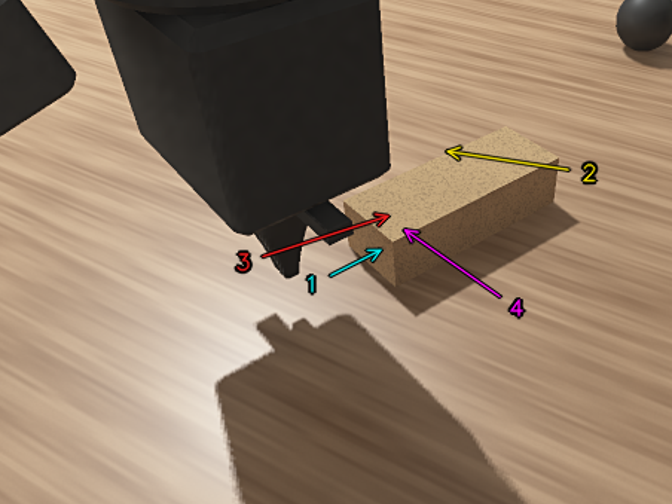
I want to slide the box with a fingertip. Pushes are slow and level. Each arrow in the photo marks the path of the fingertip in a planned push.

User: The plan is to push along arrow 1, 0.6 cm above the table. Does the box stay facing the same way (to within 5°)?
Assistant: Yes
